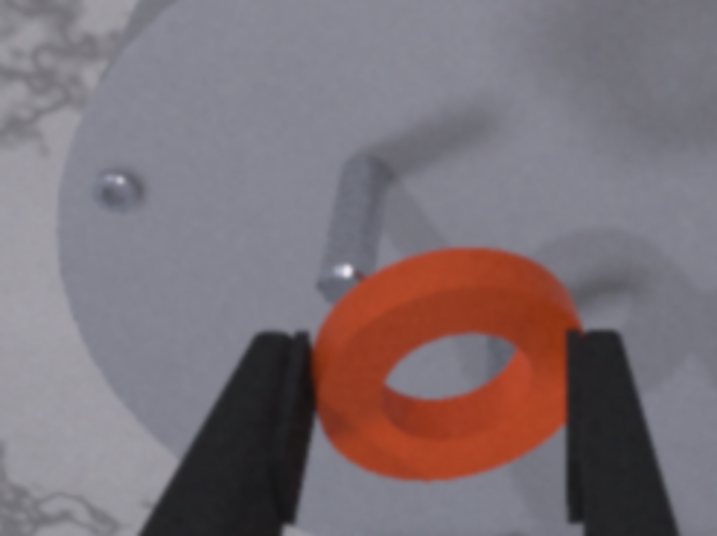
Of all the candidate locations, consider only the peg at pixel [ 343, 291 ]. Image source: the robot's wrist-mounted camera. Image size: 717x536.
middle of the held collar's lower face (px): [446, 347]
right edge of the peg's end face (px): [365, 294]
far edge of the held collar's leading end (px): [431, 438]
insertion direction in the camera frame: [0.00, -0.60, 0.80]
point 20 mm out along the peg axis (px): [320, 413]
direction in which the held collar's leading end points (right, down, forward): [-0.25, -0.60, 0.76]
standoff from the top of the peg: 13.7 mm
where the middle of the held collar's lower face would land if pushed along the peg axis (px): [454, 267]
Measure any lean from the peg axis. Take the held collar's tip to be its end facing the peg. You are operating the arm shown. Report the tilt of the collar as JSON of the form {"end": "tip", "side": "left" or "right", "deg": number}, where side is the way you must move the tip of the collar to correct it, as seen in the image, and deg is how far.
{"end": "tip", "side": "right", "deg": 14}
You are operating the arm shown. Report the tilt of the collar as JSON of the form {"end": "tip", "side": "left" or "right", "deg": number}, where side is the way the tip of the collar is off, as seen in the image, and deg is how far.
{"end": "tip", "side": "left", "deg": 14}
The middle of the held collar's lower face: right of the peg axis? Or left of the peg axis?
right
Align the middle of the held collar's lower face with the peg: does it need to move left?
yes
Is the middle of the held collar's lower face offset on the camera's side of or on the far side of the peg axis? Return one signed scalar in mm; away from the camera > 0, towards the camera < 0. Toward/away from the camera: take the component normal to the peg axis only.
-6.3
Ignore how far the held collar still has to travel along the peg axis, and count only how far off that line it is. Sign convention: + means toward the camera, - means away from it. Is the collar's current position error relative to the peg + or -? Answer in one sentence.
The error is +.
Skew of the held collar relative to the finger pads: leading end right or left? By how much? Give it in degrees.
left, 14°
